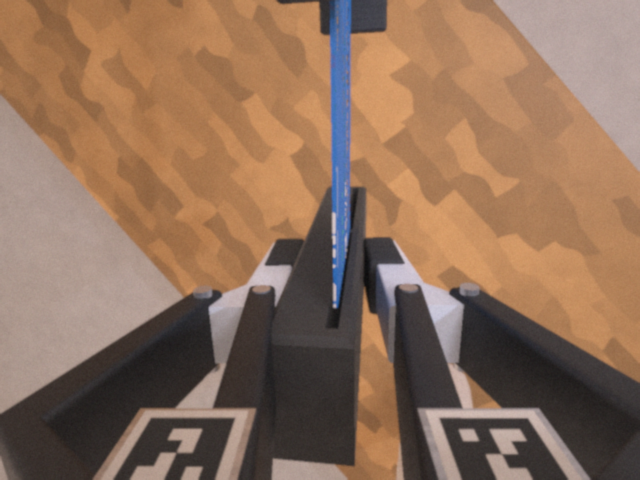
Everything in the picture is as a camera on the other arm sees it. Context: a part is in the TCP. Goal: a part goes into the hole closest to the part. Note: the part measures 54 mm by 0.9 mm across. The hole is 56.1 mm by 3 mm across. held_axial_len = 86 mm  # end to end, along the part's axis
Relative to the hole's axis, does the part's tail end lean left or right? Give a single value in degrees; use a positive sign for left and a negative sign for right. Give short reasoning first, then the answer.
Tip at [343, 259]
50 mm back along its center line: [343, 71]
If it were straight, that would be at [340, 71]
The difference has a component of 2.6 px right
At about 4.15 px/mm, that's 2.6 / 4.15 = 0.6 mm
Its tail end leans asin(0.6 / 50) = 1° that way, so its tip points left
Answer: -1

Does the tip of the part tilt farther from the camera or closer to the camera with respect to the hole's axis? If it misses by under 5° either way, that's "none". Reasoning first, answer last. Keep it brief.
If it were straight, the part would be seen about 64° from end-on
It's seen about 66° from end-on
Its tail end leans 66 - 64 = 2° farther from the camera, so its tip points closer to the camera
Answer: none

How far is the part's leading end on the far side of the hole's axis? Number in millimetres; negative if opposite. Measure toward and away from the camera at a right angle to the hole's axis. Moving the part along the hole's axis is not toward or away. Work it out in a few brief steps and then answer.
Tip at [343, 259], hole at [341, 268]
Gap along the axis ≈ 0.9 mm
Pushed straight in, it lands at [343, 261]
Its miss has a component of 6.8 px farther from the camera
Scale that way ≈ 1.57 px/mm
Offset = 6.8 / 1.57 = 4.3 mm
Answer: 4.3
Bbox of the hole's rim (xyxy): [324, 231, 352, 328]
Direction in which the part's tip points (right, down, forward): [0.02, 0.93, 0.36]
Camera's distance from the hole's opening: 10.8 cm
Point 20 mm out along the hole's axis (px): [340, 200]
